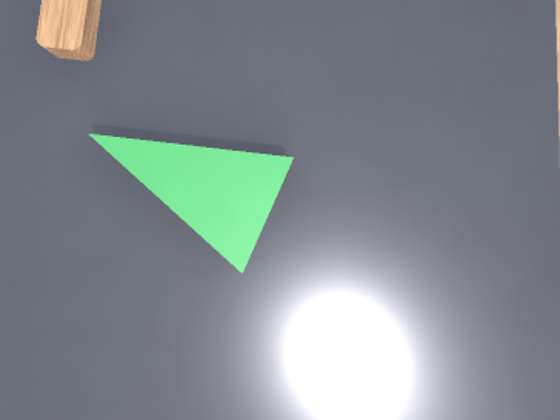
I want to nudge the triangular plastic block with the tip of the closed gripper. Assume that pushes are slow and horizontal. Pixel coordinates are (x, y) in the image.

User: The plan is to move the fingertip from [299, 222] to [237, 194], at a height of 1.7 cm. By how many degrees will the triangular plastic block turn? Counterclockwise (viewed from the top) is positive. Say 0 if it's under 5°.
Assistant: 0
